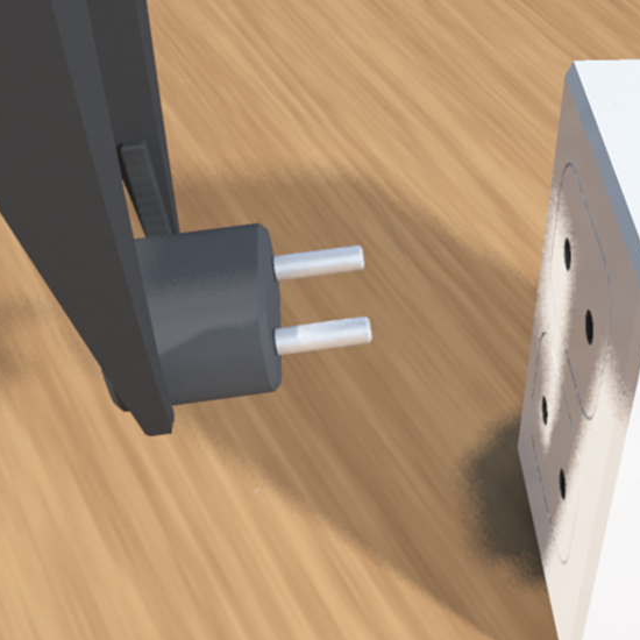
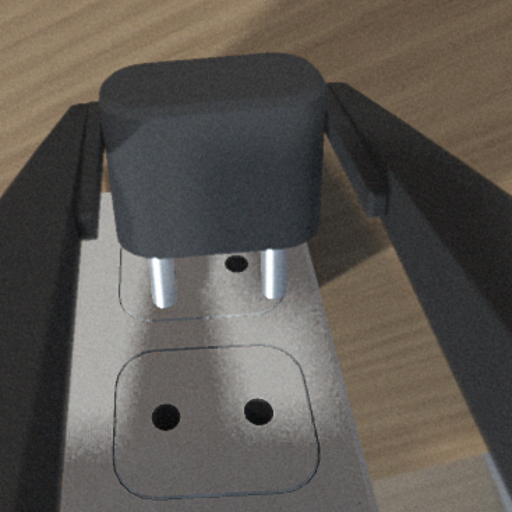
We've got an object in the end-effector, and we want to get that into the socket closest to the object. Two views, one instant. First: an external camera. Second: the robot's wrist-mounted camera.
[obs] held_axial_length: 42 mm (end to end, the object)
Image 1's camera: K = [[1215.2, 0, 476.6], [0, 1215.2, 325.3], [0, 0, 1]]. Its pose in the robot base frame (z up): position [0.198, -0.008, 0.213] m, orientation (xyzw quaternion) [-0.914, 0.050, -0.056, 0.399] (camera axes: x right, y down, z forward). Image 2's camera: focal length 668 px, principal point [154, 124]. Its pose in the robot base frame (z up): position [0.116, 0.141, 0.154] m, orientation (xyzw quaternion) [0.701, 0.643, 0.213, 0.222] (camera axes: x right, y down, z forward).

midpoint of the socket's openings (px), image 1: [578, 289]
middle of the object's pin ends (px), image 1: [366, 292]
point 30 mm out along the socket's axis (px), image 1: [403, 297]
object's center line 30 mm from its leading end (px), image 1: [188, 315]
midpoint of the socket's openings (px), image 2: [212, 414]
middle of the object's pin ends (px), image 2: [219, 296]
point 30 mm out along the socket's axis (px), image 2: [207, 321]
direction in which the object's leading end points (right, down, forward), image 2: [0.08, 0.87, 0.48]
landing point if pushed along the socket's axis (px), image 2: [223, 410]
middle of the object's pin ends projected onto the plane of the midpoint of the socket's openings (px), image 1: [574, 283]

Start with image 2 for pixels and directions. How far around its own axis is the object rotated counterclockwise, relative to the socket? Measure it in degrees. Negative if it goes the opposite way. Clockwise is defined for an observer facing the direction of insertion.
1.4

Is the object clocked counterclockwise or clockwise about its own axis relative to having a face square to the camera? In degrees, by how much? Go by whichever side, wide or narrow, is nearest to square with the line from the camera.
counterclockwise, 4.6 deg

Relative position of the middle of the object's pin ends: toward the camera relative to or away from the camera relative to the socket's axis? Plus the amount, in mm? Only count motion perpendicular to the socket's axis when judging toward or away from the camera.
away, 0.8 mm

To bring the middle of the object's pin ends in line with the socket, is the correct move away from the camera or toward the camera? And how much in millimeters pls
toward, 0.8 mm

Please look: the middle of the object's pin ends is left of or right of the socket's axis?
right

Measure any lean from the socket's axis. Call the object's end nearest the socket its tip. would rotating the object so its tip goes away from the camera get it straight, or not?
yes

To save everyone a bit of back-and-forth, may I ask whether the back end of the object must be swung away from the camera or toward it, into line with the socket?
Toward
